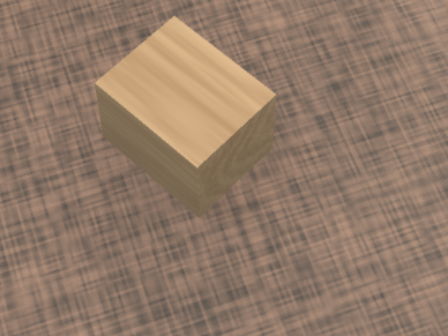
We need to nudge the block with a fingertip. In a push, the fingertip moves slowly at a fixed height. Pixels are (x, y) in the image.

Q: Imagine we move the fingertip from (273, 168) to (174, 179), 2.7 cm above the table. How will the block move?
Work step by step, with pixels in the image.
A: In the image, it goes mostly left.
The center of mass is at (186, 116). Projected to the push's height, it's at (185, 100).
The push's line passes below the center of mass.
Pushing left, below the center of mass, turns it clockwise.
Answer: It slides, and turns clockwise by about 30° (seen from above).
